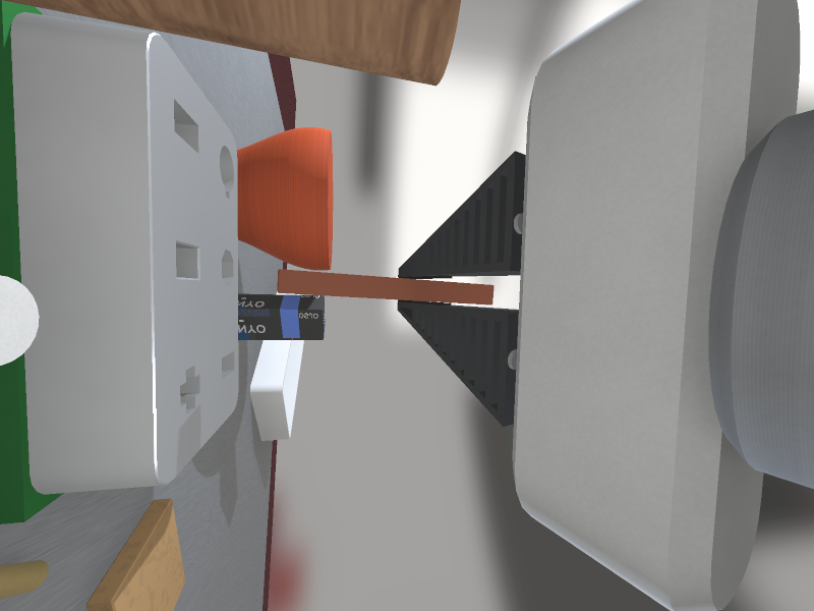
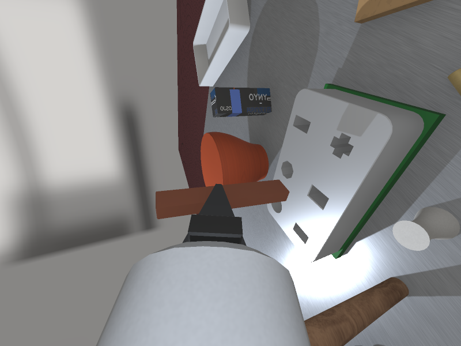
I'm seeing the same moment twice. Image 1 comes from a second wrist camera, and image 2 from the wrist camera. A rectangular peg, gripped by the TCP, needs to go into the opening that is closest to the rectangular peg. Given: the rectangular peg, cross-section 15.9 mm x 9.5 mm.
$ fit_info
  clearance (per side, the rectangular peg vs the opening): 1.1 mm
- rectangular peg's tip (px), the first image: (279, 281)
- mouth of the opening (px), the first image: (189, 261)
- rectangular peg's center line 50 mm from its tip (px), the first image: (396, 288)
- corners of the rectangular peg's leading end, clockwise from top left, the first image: (278, 270), (281, 271), (280, 291), (277, 291)
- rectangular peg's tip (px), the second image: (283, 189)
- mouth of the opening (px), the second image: (317, 196)
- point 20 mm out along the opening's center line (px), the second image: (298, 201)
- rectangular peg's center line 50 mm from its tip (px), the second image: (223, 197)
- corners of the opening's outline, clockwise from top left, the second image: (312, 185), (328, 198), (322, 209), (307, 195)
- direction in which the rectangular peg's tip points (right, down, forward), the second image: [0.94, -0.08, 0.33]
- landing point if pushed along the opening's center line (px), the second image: (310, 183)
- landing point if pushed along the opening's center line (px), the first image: (201, 279)
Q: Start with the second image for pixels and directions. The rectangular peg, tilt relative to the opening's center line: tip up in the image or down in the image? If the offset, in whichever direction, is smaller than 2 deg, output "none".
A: down
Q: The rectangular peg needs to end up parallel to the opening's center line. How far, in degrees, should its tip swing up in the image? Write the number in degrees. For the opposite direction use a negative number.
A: 5
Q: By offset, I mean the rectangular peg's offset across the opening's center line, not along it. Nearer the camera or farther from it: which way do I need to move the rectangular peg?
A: Nearer the camera.
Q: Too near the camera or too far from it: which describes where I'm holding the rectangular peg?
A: Too far from it.
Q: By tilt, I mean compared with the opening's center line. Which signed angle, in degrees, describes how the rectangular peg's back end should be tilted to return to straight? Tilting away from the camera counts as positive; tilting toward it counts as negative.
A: -2°
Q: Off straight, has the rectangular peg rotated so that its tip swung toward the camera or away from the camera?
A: Toward the camera
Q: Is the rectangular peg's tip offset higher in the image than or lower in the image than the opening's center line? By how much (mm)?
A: higher, 12 mm
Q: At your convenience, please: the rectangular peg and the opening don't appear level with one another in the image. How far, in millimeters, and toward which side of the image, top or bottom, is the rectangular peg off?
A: Toward the top, 12 mm
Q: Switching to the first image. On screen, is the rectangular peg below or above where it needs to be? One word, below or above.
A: below
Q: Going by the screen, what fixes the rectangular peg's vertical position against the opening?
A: Bring it higher
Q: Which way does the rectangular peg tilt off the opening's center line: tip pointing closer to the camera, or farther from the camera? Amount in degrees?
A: closer, 5 deg
